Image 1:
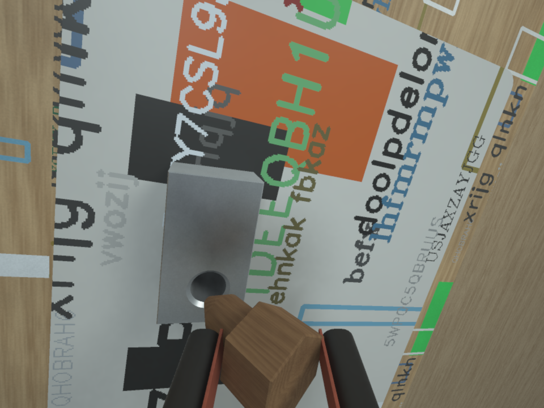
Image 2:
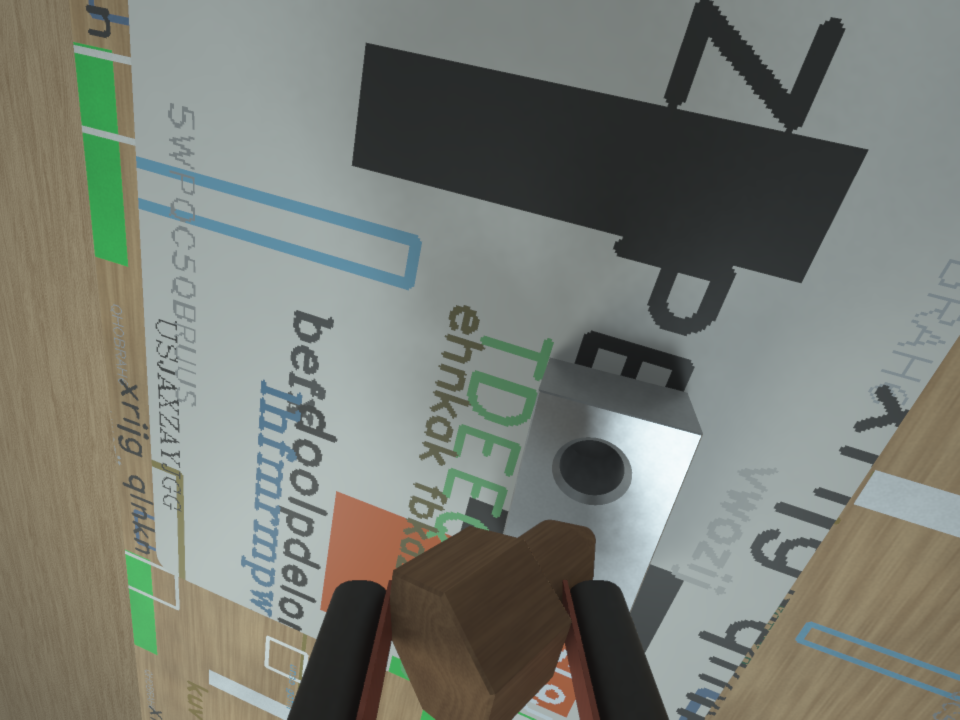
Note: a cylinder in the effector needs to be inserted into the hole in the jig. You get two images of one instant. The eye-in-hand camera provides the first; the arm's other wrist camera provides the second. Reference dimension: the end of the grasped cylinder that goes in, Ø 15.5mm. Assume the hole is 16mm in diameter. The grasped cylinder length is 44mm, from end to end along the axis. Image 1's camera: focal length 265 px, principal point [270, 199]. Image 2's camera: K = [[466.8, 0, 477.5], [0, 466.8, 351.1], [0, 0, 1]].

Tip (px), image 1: [208, 301]
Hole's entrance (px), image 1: [208, 289]
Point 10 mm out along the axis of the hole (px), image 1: [209, 303]
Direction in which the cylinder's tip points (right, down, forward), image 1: [-0.72, -0.25, 0.64]
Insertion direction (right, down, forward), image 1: [-0.26, -0.28, 0.92]
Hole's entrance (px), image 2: [591, 472]
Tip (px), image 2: [587, 536]
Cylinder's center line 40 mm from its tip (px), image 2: [449, 643]
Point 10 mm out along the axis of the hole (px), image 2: [589, 496]
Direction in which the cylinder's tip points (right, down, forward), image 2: [0.72, -0.18, 0.67]
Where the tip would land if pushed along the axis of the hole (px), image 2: [590, 492]
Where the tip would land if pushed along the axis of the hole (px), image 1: [207, 278]

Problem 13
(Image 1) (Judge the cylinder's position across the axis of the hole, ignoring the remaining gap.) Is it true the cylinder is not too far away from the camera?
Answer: Yes

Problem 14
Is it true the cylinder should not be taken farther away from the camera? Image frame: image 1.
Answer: No

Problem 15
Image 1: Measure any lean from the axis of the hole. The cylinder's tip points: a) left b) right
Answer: a

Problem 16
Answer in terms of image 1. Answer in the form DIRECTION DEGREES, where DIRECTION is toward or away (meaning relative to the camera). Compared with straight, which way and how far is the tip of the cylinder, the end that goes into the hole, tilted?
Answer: toward 3

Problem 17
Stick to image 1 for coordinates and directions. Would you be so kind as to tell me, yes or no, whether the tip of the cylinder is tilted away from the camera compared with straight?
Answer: No
